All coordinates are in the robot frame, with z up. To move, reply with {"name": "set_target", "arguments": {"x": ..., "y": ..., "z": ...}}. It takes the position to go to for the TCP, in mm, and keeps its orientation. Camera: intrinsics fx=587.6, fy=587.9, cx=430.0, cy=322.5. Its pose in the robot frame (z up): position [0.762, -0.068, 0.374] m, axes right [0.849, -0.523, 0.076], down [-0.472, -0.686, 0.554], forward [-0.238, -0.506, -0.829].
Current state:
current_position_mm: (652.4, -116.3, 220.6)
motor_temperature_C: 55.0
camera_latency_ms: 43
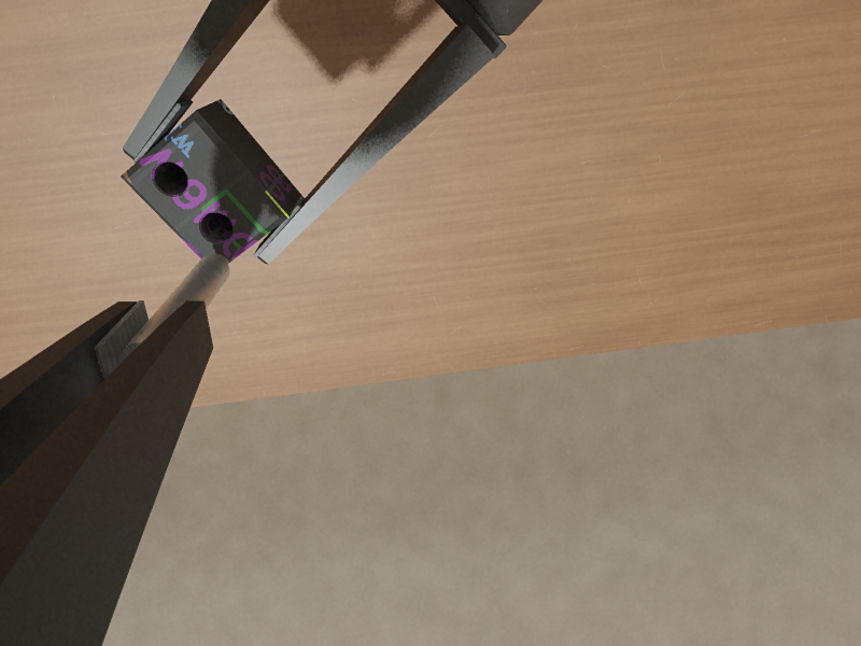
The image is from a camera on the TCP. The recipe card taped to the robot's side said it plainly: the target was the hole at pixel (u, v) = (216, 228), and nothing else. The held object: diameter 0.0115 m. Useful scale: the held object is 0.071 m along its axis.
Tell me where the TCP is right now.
(652.4, -116.3, 220.6)

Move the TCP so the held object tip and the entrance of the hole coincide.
{"name": "set_target", "arguments": {"x": 658.4, "y": -106.5, "z": 214.7}}

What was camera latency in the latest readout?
43 ms
